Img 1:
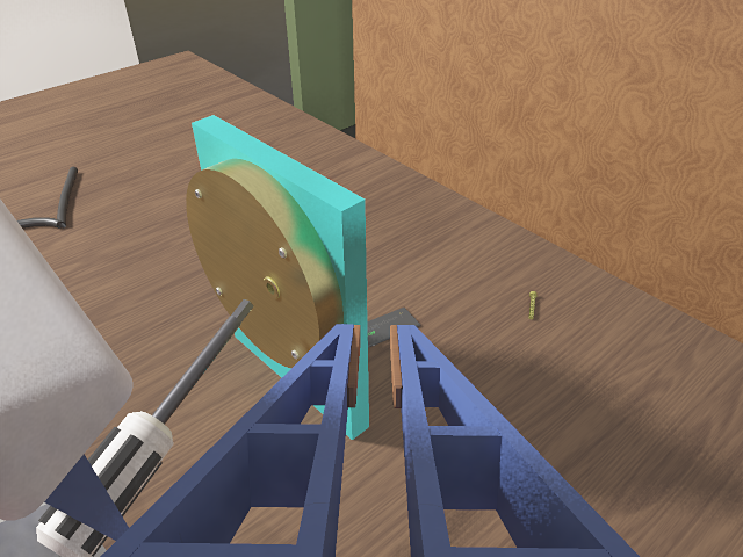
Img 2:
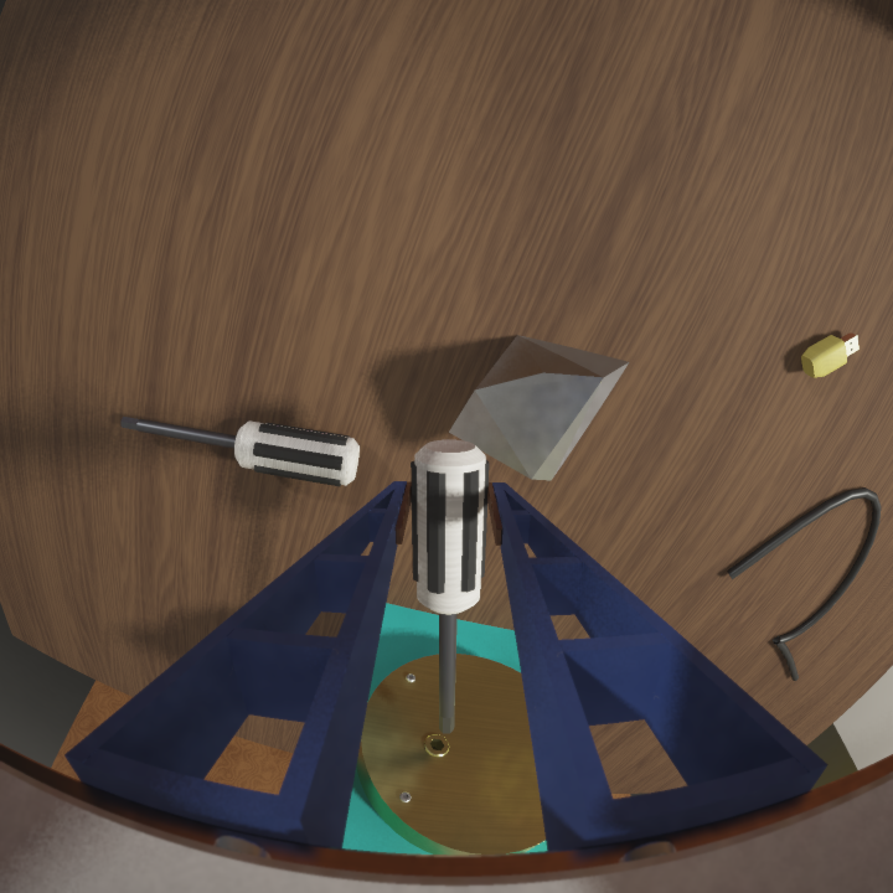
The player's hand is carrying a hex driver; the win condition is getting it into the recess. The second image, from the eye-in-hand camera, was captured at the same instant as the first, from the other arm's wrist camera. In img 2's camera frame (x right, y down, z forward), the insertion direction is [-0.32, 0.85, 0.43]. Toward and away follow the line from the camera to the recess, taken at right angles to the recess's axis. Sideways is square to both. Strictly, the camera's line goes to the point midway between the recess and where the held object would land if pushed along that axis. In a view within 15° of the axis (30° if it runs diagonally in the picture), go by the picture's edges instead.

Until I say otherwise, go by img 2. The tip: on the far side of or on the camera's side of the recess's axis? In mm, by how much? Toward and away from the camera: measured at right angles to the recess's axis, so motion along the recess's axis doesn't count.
far side, 1.0 mm
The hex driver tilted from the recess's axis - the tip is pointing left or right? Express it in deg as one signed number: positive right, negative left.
21
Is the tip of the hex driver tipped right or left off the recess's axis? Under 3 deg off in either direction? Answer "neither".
right
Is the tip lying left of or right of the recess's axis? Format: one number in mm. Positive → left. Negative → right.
0.6
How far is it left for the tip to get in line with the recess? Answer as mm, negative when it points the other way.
-0.6
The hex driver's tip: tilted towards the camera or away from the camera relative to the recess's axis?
towards
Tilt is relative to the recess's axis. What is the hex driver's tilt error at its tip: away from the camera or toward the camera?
The tip is off by 2° toward the camera.
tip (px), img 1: (248, 303)
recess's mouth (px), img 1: (270, 288)
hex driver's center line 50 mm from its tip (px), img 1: (177, 395)
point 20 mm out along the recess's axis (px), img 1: (232, 309)
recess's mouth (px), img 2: (437, 744)
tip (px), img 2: (446, 729)
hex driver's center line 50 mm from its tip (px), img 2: (447, 633)
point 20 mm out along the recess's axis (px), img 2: (453, 722)
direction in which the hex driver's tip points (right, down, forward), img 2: [-0.01, 0.97, 0.26]
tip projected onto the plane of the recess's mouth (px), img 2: (437, 742)
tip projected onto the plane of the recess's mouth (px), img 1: (270, 290)
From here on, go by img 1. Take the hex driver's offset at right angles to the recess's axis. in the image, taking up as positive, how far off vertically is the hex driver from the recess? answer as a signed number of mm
-0.9 mm
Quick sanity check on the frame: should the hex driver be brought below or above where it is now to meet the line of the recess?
Above
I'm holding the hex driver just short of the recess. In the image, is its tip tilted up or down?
Up
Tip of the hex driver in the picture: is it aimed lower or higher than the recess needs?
higher
